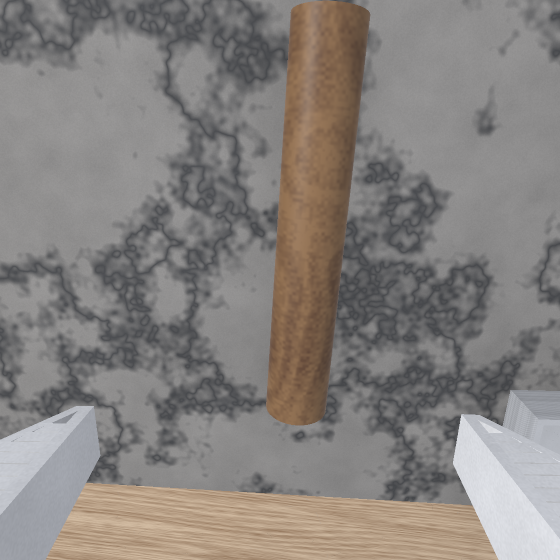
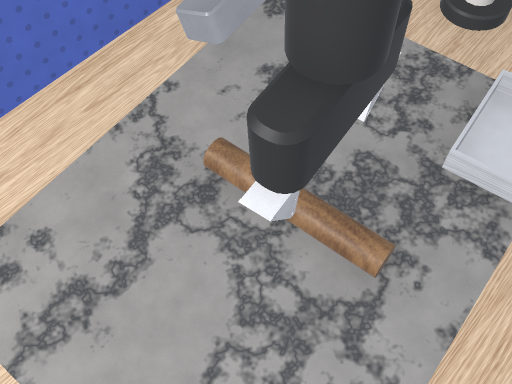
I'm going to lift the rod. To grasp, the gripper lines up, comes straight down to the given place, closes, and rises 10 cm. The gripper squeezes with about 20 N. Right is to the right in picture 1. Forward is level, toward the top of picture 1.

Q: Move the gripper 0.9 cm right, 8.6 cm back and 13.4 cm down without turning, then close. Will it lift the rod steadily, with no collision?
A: No

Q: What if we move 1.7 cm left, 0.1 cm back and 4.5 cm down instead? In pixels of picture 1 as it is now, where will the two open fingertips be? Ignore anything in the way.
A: (101, 360) and (367, 366)

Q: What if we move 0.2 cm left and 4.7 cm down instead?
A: (141, 355) and (405, 361)

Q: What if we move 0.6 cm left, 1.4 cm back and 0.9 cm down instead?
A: (96, 448) and (421, 455)

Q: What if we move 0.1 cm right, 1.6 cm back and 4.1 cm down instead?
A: (149, 398) and (414, 404)

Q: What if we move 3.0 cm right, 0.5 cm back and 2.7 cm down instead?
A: (214, 394) and (508, 401)

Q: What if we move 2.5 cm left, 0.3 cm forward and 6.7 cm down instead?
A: (104, 327) and (341, 332)

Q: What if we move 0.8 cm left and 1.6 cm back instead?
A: (79, 477) and (424, 484)

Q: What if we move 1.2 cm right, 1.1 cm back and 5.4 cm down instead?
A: (182, 370) and (430, 376)
